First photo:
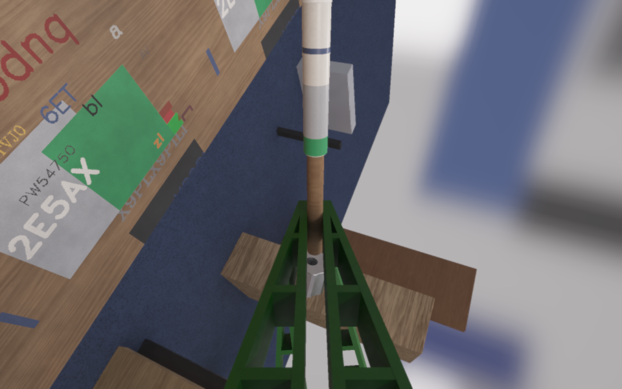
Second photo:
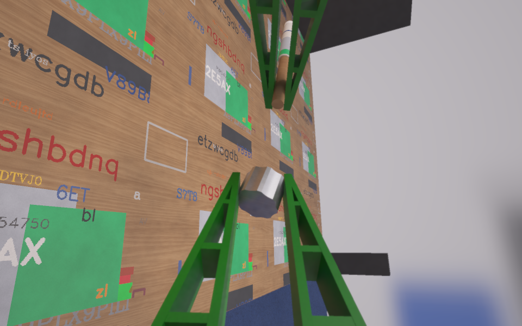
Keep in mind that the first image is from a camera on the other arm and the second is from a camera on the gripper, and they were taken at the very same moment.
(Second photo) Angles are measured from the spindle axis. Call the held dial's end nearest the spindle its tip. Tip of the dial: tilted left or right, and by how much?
Right by 10°

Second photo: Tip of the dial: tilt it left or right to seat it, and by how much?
Left by 10°

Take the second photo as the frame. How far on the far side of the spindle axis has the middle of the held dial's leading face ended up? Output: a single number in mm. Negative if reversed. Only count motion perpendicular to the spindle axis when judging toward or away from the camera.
27.4

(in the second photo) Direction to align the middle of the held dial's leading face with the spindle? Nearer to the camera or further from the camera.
Nearer
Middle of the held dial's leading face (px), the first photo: [311, 261]
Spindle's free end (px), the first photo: [314, 250]
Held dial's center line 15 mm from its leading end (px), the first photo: [307, 280]
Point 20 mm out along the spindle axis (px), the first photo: [314, 281]
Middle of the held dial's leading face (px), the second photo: [266, 180]
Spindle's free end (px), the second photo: [277, 104]
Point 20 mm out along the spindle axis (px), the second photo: [273, 128]
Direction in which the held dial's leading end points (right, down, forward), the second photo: [0.31, -0.67, 0.68]
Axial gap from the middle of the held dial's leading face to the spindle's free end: 31.9 mm
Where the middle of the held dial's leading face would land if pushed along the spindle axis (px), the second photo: [272, 140]
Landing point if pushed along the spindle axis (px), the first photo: [311, 215]

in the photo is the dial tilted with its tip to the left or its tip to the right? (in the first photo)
right
